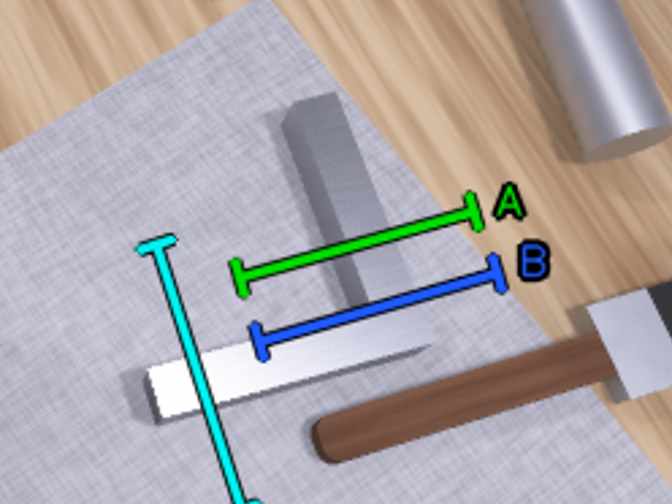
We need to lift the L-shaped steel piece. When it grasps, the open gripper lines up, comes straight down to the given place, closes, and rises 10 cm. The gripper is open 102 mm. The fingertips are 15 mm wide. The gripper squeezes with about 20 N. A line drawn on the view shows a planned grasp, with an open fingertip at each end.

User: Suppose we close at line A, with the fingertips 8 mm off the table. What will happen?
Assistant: It's held firmly, and lifts cleanly.
